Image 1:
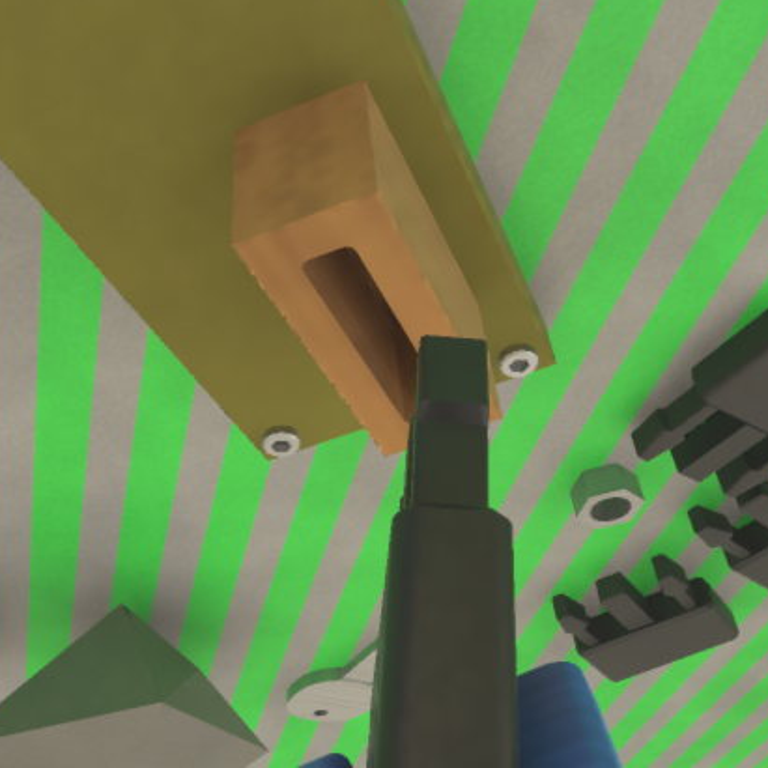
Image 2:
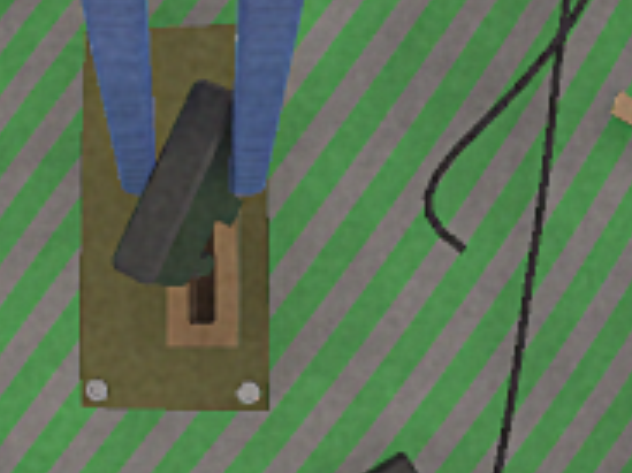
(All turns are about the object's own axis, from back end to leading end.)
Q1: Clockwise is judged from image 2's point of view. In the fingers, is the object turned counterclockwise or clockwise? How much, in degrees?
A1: 26 degrees clockwise

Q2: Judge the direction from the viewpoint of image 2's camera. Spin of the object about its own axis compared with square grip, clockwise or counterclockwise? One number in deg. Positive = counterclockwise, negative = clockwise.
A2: -26
